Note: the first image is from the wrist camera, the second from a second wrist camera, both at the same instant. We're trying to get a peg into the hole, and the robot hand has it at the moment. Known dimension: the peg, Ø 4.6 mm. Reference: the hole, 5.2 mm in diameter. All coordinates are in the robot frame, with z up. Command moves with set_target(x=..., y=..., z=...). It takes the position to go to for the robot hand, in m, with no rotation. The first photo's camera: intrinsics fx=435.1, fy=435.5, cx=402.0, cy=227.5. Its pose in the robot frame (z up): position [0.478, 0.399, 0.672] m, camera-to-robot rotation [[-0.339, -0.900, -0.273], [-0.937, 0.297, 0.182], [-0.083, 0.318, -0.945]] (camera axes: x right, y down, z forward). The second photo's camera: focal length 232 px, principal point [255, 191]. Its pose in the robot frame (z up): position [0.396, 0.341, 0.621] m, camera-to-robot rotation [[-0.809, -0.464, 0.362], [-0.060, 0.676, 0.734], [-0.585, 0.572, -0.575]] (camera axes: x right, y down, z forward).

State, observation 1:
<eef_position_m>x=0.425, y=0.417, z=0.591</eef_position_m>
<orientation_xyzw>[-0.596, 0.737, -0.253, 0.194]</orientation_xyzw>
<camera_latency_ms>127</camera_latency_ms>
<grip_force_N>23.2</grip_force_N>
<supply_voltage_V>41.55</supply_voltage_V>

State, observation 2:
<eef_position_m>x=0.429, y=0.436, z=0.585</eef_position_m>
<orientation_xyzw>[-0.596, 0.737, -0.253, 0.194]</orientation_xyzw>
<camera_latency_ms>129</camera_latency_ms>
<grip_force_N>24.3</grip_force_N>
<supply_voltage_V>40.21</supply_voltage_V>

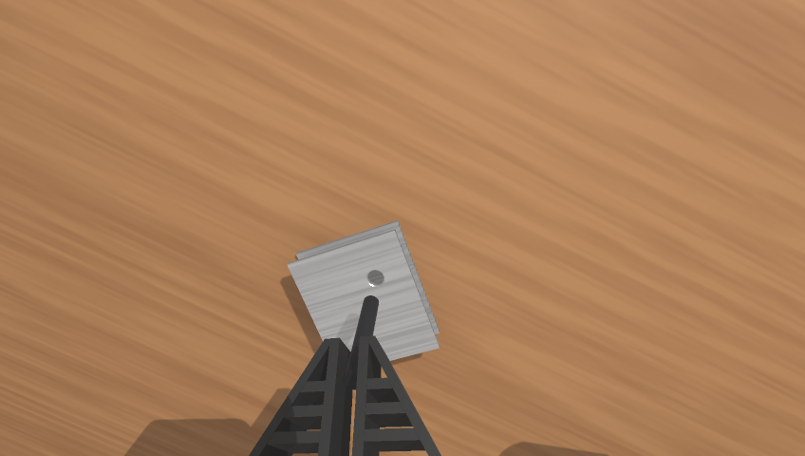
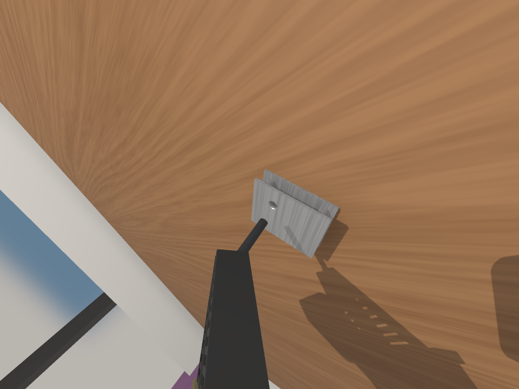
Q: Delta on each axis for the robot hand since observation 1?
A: x=0.004, y=0.019, z=-0.006
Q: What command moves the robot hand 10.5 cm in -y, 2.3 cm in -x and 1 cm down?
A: set_target(x=0.406, y=0.331, z=0.575)
